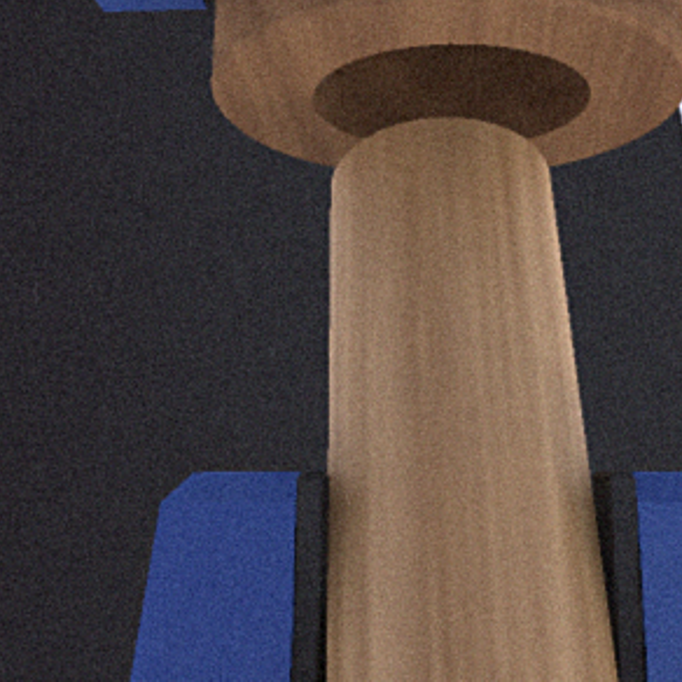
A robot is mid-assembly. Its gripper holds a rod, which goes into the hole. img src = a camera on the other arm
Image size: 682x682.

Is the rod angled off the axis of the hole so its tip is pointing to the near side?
no
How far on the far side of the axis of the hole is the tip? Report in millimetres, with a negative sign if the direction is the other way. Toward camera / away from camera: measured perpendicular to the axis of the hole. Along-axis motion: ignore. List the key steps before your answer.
Tip at (440, 187), hole at (451, 101)
Gap along the axis ≈ 3.9 mm
Pushed straight in, it lands at (439, 133)
Its miss has a component of 31.6 px to the far side
Scale that way ≈ 5.53 px/mm
Offset = 31.6 / 5.53 = 5.7 mm
So: 5.7
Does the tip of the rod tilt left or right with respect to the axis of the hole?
left
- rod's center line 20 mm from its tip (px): (458, 475)
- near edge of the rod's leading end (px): (437, 117)
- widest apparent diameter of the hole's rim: 279 px
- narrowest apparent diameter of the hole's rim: 105 px
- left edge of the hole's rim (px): (312, 104)
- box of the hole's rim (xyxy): [312, 43, 590, 149]
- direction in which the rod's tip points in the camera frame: [-0.03, -0.71, 0.70]
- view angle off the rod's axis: 53 deg
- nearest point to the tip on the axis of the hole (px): (452, 158)
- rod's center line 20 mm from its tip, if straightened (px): (447, 506)
